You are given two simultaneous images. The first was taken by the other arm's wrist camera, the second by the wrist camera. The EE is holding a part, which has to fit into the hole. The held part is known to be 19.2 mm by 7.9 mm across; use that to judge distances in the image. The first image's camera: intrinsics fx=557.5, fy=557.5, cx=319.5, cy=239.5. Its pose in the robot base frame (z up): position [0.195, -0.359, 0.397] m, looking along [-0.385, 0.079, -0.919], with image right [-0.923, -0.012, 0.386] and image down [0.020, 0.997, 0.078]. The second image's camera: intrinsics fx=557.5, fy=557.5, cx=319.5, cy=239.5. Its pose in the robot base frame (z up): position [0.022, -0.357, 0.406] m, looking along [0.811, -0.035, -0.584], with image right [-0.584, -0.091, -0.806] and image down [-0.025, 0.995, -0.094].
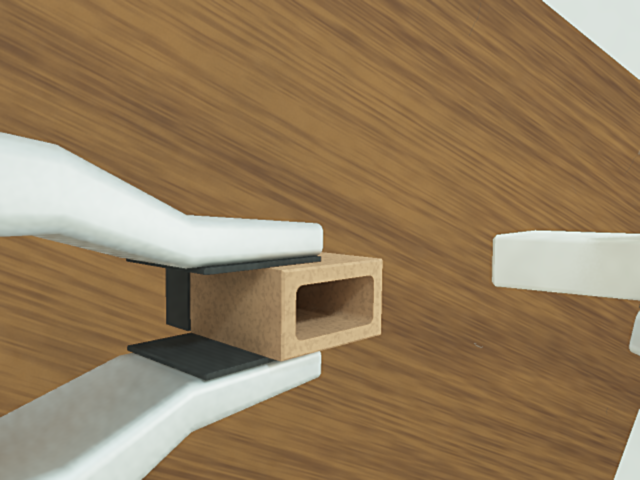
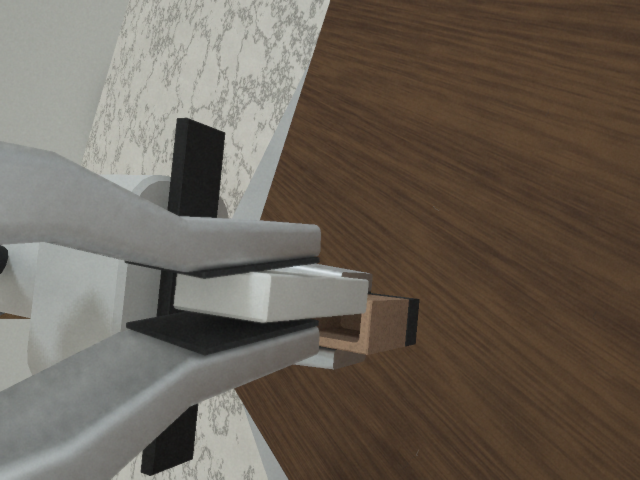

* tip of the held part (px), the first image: (513, 256)
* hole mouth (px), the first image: (337, 306)
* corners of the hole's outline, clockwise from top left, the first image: (295, 285), (374, 274), (373, 323), (295, 342)
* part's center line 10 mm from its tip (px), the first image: (577, 260)
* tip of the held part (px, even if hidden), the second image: (331, 292)
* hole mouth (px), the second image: (328, 321)
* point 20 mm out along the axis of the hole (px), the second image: (290, 325)
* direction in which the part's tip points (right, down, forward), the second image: [0.43, 0.09, 0.90]
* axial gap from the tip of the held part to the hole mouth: 26.2 mm
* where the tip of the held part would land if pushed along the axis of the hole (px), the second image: (377, 292)
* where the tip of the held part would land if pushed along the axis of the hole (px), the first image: (388, 245)

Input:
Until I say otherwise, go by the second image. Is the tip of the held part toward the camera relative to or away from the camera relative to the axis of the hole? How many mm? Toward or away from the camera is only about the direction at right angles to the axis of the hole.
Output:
toward, 16.4 mm

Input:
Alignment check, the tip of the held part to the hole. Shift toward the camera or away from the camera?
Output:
away

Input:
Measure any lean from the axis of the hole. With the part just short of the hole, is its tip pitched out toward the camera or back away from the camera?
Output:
Back away from the camera

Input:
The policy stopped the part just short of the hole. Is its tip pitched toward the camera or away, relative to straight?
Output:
Its tip is pitched away from the camera.

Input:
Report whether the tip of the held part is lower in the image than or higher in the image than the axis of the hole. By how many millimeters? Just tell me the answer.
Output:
higher, 7.7 mm

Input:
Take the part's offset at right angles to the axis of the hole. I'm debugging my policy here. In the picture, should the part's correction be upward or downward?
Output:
Downward

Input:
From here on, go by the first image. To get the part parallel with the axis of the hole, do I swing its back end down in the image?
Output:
yes

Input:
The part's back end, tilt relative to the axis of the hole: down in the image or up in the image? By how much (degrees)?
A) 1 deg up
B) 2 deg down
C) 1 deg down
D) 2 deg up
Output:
D

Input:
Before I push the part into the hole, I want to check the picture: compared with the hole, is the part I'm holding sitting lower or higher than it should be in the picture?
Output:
higher

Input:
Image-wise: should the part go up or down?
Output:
Down
